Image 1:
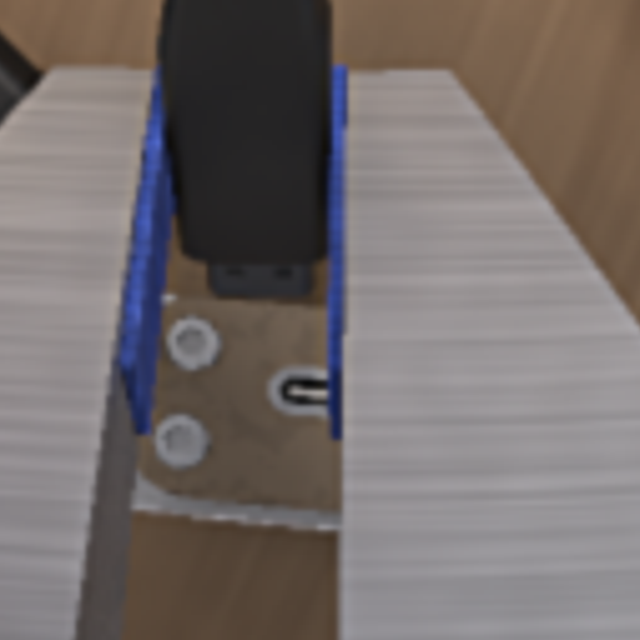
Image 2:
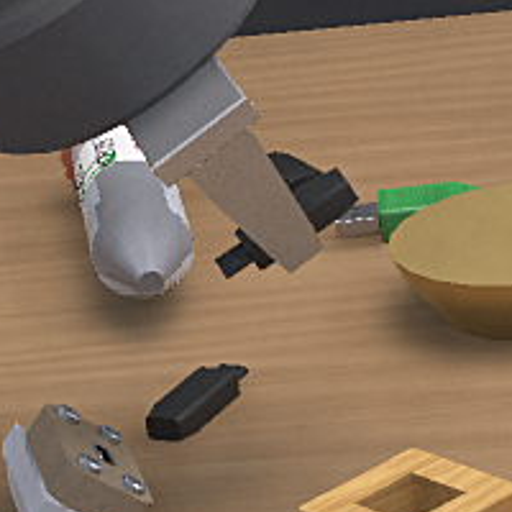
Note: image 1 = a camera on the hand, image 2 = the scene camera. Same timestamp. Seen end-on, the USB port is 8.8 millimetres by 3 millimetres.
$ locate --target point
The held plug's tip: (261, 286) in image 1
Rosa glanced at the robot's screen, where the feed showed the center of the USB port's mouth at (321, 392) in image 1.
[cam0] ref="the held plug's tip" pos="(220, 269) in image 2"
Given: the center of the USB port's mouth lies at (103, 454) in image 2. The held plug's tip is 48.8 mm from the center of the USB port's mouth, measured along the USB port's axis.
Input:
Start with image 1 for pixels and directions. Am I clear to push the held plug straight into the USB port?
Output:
No. Tilt the held plug's tail end 3 degrees left and 25 degrees down in the image, pivoting on its tip. Roll it 5 degrees clockwise, as seen from its tail end. Shift the held plug 1.1 mm right and 0.6 mm down in the image. Then slide it straight in.
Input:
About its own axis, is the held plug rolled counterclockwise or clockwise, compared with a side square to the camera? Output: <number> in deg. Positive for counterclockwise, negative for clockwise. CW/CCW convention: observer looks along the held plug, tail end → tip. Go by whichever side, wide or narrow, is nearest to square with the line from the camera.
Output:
-6
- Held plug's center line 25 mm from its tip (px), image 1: (246, 57)
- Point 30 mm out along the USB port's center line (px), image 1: (296, 339)
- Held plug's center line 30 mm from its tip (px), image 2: (333, 193)
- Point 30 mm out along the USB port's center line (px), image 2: (174, 341)
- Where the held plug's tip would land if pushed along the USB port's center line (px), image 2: (104, 453)
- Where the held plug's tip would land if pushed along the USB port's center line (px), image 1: (310, 387)
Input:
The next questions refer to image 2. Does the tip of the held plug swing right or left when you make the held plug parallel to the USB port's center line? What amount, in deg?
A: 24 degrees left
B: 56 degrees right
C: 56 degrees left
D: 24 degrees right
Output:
D
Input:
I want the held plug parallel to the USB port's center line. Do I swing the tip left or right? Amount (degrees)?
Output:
Right, 24 degrees
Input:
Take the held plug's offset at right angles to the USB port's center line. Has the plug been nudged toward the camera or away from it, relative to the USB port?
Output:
Away from it
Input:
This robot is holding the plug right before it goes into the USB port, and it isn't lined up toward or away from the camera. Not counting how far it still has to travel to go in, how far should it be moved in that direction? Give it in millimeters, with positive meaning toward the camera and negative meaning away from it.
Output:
+1.3 mm
